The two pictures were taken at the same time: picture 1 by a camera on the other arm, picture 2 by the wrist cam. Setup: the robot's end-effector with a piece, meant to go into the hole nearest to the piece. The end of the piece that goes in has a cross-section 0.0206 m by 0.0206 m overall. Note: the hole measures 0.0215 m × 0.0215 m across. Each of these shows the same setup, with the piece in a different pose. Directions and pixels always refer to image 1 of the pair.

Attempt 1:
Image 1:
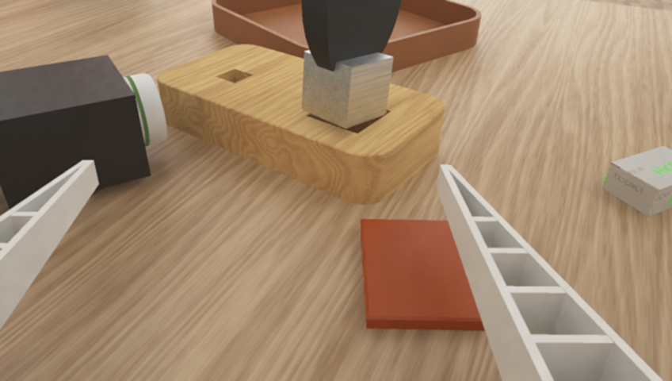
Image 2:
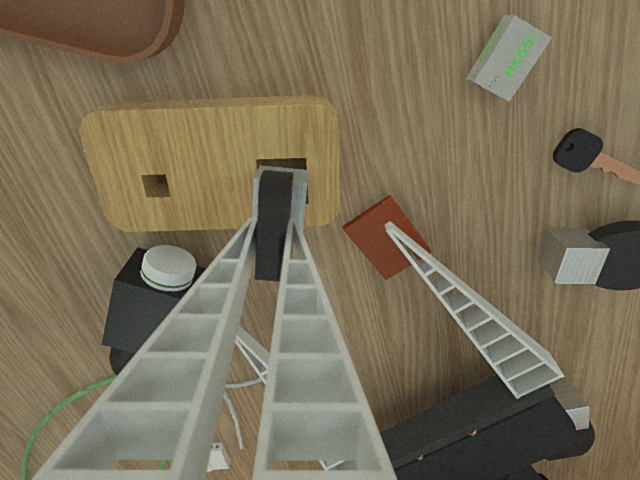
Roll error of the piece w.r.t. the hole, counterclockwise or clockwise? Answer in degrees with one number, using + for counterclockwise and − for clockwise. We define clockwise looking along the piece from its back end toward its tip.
-7
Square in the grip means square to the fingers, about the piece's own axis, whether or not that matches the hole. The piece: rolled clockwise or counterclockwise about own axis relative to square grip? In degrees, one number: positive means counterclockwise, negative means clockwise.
-5
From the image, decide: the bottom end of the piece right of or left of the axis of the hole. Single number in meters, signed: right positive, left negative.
-0.0019
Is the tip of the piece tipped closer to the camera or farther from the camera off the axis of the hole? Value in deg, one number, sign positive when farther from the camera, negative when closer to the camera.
-5
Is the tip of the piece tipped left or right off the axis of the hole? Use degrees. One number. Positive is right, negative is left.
-3

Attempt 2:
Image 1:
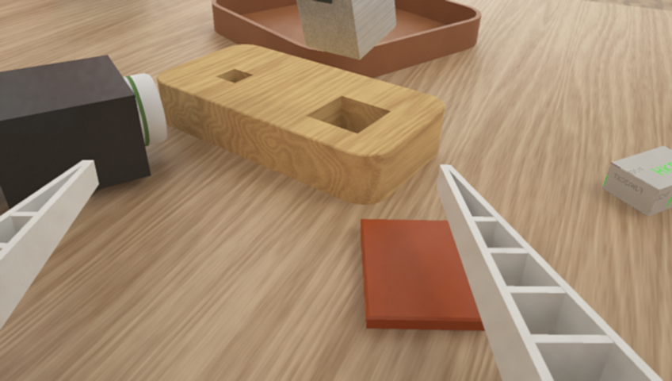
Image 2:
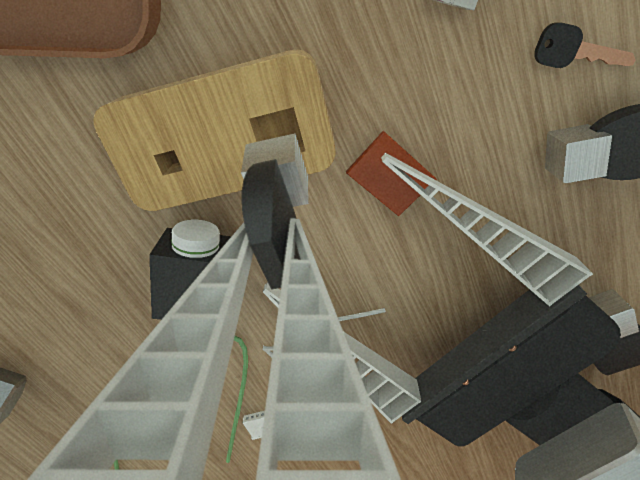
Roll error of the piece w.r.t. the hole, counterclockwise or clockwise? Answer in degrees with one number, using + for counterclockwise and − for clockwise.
-1
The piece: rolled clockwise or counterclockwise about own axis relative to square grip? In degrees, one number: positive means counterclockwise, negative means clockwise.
+14
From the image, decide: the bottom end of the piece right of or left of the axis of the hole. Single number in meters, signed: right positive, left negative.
-0.0002
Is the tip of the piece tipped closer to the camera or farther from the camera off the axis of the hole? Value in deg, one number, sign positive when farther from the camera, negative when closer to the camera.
+12
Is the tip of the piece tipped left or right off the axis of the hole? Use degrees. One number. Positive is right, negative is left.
+10

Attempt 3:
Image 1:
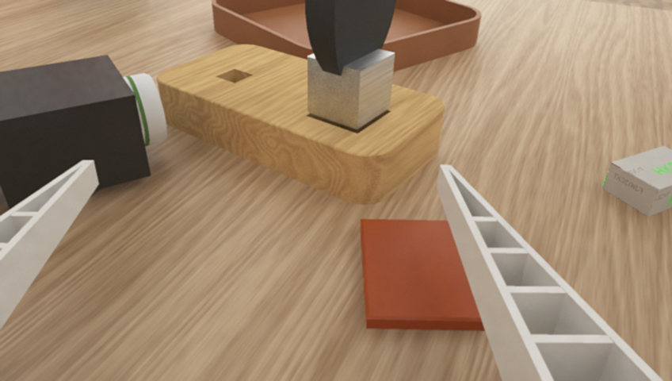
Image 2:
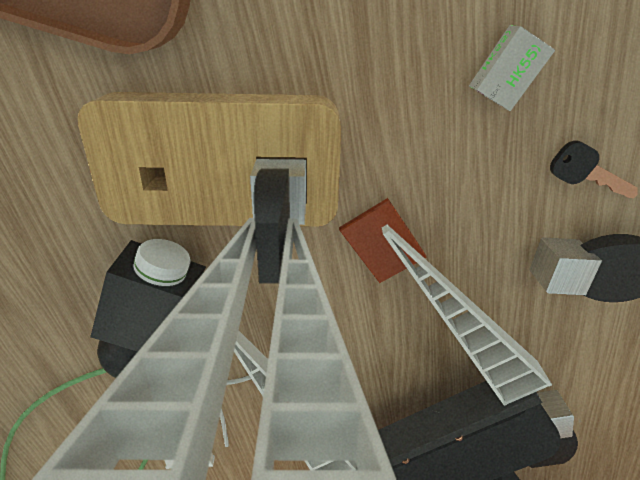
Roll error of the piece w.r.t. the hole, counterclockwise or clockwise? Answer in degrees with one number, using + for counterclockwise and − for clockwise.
0
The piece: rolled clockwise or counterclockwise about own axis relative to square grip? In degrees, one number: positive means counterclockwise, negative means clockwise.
0
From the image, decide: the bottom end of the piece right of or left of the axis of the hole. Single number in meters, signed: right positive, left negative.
0.0000
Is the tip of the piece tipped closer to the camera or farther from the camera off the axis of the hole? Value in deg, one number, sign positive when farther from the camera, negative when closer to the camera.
0
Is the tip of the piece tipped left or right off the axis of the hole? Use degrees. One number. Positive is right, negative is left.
0

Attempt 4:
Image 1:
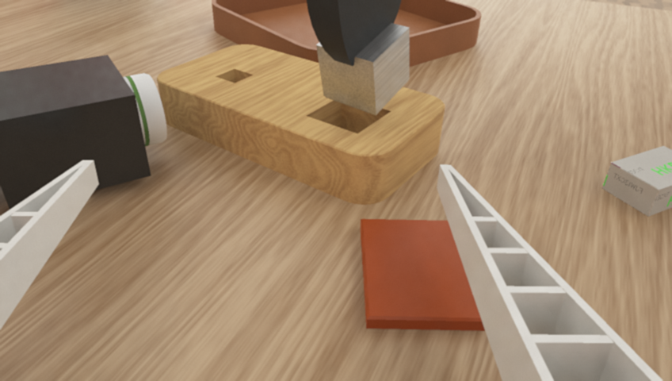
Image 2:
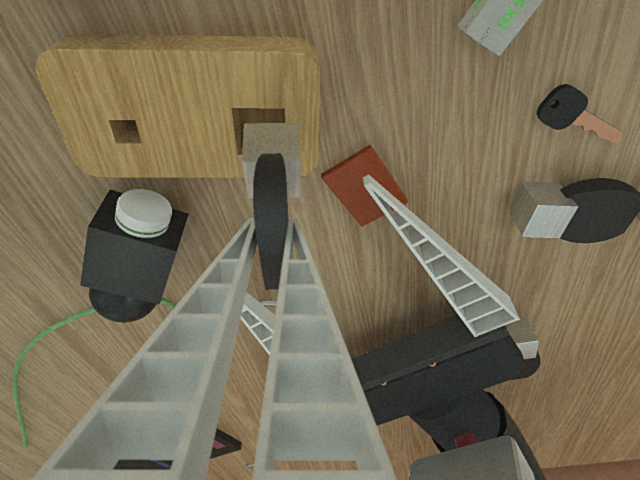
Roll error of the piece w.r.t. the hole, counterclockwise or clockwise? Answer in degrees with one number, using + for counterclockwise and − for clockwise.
0
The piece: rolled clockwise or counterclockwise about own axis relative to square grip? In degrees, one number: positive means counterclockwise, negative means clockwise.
-1
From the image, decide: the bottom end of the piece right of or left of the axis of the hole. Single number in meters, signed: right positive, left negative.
+0.0056
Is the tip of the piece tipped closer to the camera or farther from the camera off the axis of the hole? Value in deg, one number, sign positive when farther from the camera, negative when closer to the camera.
+14
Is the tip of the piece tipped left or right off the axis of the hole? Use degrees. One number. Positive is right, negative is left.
+6

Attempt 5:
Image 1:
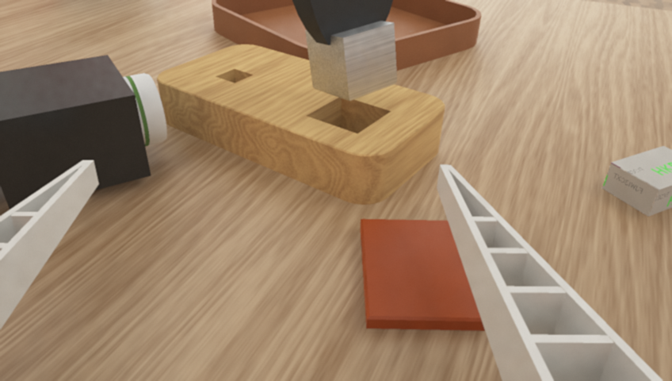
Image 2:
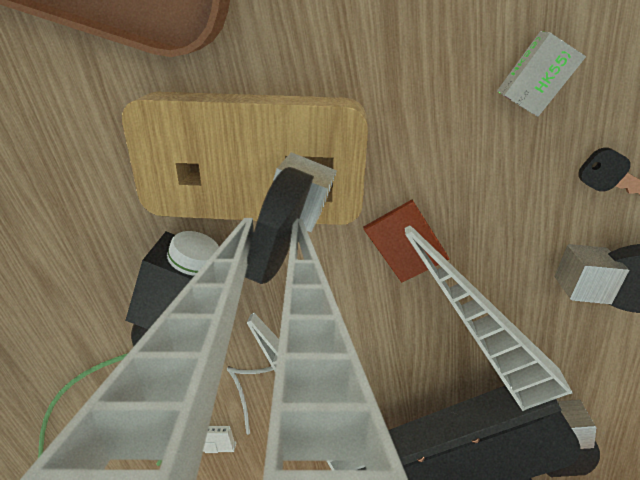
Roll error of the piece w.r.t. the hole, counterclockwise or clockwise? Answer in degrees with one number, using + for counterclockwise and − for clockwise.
-17
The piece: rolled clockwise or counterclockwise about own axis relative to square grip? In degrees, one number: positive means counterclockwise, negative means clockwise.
-17
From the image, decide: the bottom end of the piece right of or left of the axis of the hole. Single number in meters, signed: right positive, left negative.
+0.0015
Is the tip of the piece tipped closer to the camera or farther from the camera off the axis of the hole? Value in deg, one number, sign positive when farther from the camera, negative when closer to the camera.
-5
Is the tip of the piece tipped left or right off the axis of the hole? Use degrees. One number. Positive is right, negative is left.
+8
